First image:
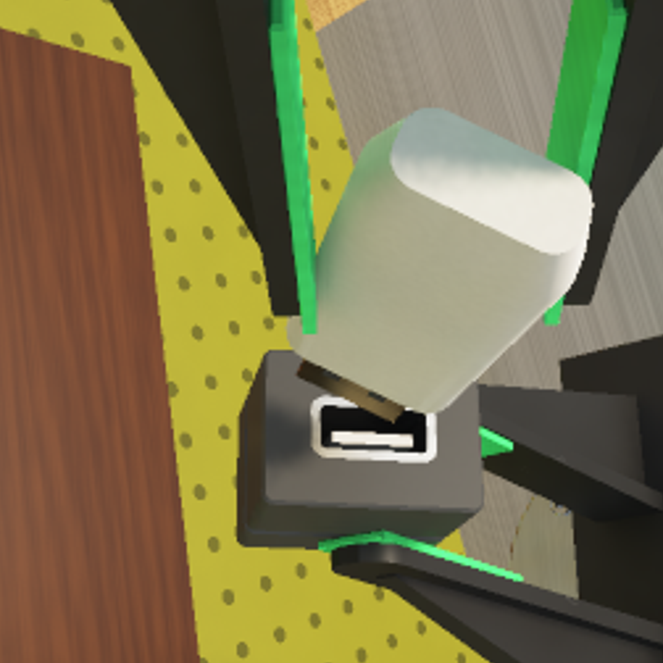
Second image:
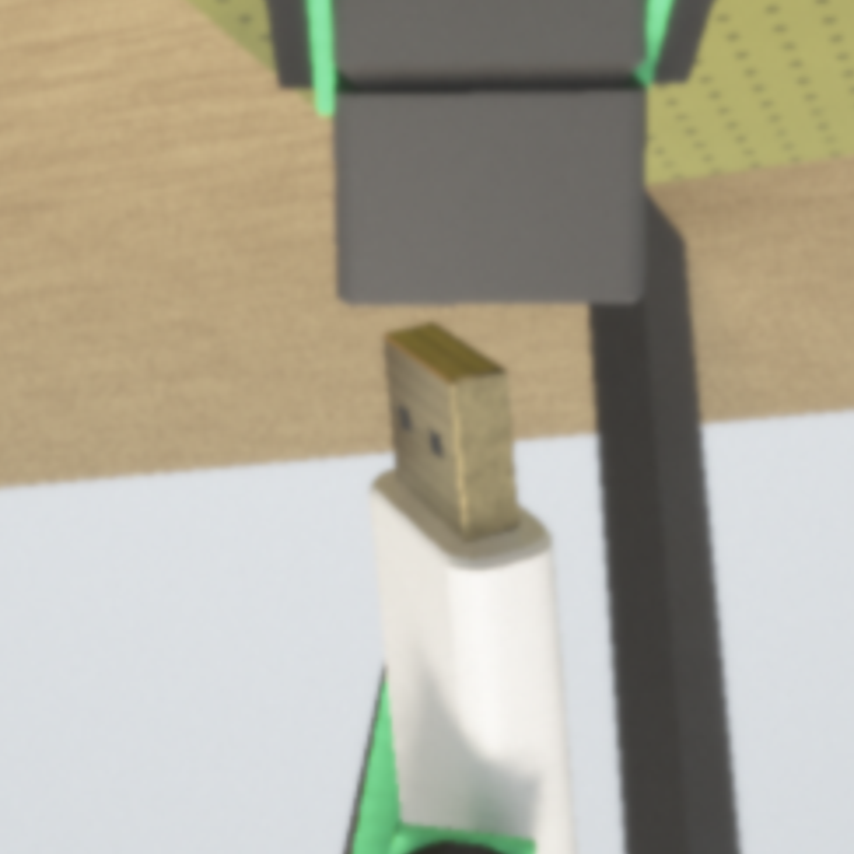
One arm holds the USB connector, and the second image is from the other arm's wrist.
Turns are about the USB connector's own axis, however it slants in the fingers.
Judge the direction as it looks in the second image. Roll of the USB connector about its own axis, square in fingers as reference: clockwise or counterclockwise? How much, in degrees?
Counterclockwise, 25 deg
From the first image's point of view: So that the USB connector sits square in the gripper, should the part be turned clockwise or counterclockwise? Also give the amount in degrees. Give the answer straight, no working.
Counterclockwise, 25 deg
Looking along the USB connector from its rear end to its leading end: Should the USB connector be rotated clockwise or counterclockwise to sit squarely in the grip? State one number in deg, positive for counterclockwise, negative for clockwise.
25
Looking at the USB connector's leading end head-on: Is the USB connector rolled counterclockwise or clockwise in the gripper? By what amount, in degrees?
Counterclockwise, 25 deg
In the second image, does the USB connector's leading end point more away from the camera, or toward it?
Toward
